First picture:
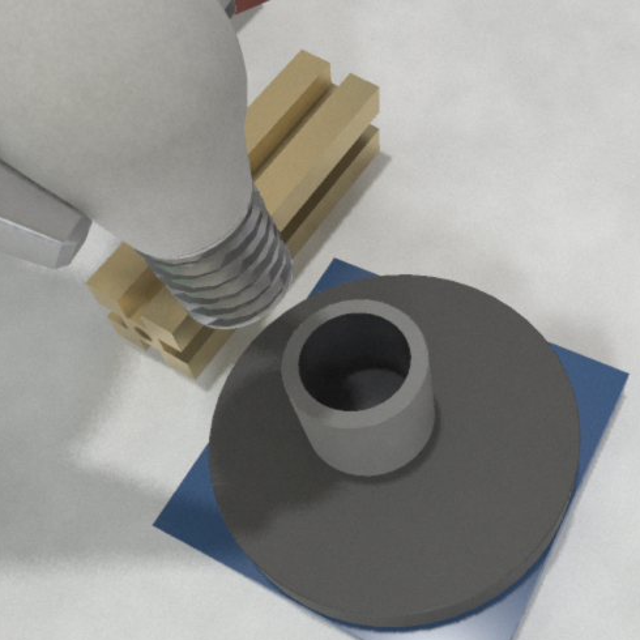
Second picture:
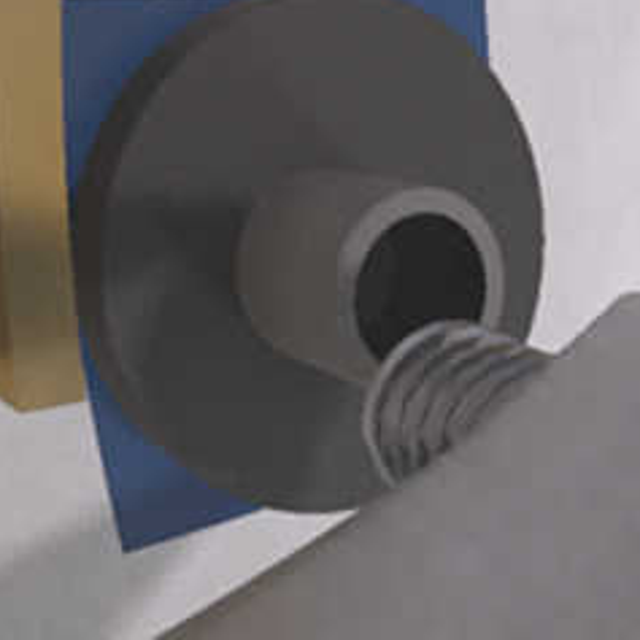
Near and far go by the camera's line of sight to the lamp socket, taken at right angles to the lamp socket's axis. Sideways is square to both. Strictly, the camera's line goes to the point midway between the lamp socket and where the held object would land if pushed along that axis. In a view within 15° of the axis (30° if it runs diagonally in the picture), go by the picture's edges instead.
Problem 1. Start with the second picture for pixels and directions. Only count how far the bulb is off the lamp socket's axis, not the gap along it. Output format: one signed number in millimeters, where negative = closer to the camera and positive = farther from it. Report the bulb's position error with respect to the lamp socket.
-15.0
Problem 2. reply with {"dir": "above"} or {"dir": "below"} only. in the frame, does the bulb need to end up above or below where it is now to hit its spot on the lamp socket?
{"dir": "above"}
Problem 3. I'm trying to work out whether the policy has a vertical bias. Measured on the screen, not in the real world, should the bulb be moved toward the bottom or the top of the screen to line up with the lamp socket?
Top
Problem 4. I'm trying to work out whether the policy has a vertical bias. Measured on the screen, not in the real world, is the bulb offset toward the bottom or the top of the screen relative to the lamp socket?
Bottom
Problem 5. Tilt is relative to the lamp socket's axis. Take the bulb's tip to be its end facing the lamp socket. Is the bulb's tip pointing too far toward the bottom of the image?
No
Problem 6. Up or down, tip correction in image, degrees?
Down 5°
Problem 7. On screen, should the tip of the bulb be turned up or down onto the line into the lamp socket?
down
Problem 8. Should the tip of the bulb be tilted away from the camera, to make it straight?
No
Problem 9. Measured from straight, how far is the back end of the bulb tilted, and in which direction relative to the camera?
4°, toward the camera
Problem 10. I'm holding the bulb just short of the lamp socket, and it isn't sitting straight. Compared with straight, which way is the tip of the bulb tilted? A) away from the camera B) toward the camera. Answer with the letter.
A
